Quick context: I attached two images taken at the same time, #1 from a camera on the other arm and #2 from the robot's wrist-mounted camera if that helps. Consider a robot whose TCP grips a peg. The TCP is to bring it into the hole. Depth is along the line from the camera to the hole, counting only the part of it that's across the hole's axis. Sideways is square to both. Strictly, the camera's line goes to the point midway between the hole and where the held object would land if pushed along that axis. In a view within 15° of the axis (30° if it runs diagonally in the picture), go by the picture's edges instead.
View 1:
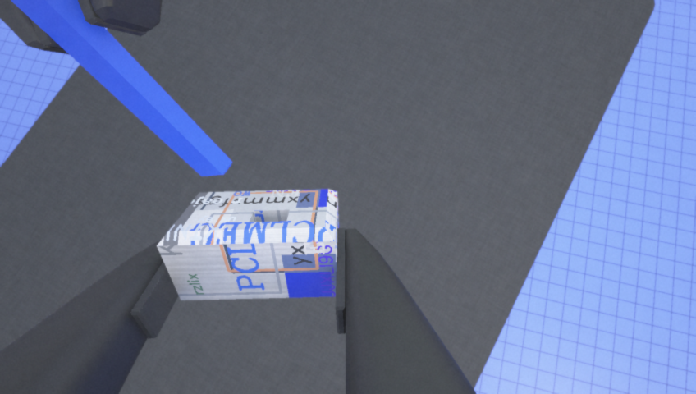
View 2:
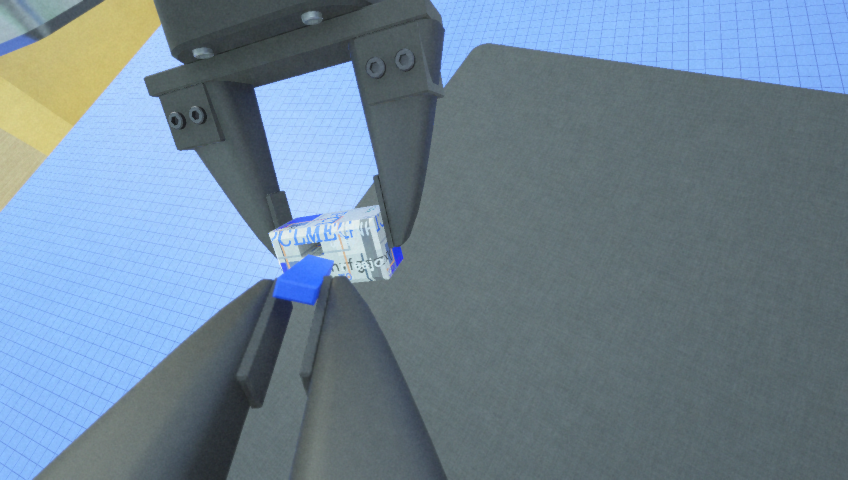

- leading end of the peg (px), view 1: (218, 170)
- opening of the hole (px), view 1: (269, 215)
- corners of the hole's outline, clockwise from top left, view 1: (254, 210), (289, 209), (286, 221), (248, 222)
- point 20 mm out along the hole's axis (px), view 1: (253, 127)
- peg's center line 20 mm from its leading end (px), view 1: (132, 86)
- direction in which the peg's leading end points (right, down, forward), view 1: [0.44, 0.64, 0.63]
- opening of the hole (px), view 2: (310, 250)
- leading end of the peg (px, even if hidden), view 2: (320, 263)
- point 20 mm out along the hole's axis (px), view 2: (273, 278)
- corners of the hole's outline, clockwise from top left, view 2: (297, 244), (320, 241), (324, 255), (301, 258)
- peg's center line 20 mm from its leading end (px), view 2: (310, 274)
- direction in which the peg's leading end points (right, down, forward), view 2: [-0.16, -0.07, 0.98]
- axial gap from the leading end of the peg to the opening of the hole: 11 mm
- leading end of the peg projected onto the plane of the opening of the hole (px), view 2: (337, 248)
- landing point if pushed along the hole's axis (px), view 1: (230, 215)

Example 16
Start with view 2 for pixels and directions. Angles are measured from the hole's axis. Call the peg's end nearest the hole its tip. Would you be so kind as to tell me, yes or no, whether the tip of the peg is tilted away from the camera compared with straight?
Yes

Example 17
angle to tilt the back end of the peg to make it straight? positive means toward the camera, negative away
-28°

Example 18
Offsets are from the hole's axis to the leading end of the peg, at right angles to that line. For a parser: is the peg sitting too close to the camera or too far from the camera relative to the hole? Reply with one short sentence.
It is too close to the camera.

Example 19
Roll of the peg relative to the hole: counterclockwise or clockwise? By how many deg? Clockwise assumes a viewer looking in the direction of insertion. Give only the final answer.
27 degrees clockwise

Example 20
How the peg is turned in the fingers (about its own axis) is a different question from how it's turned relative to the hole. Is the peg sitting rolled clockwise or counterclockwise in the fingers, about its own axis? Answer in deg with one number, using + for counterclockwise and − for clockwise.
-17

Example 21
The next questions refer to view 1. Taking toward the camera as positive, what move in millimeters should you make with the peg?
4 mm

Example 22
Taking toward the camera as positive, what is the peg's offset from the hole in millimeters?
-4 mm
